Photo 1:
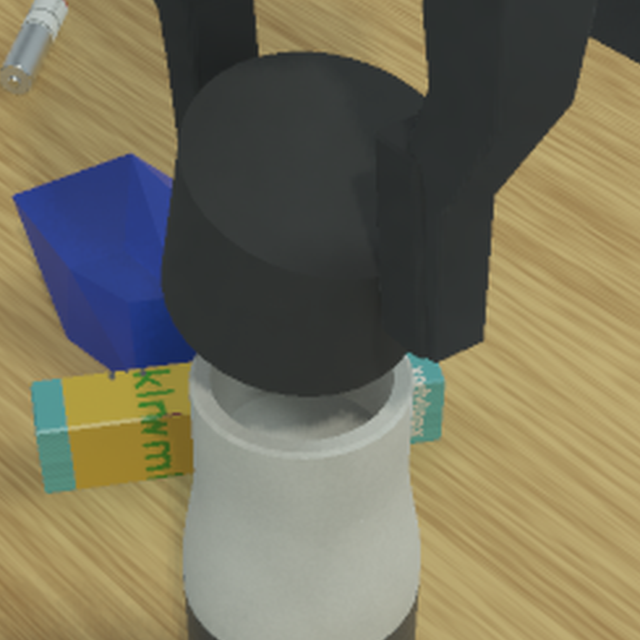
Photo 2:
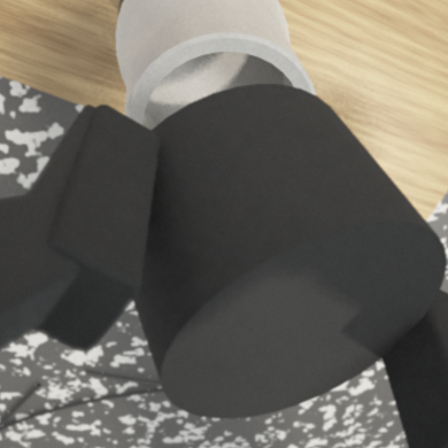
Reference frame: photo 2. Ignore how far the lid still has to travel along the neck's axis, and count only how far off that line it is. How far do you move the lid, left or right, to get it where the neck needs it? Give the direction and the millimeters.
1.0 mm right
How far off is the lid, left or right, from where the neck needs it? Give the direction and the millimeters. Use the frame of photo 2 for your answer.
1.0 mm left
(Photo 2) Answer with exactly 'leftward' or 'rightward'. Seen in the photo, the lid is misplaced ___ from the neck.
leftward
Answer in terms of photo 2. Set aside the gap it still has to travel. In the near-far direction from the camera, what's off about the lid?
It's too far from the camera.
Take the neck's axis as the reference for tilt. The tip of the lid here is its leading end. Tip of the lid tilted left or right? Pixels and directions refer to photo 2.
Left
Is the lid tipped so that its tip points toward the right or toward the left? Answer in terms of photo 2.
Its tip points toward the left.
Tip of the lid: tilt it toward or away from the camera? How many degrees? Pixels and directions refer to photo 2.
Away, 11°
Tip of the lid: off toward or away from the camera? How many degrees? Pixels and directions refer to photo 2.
Toward, 11°
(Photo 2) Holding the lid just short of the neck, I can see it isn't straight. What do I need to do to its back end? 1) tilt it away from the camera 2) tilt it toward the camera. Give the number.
2
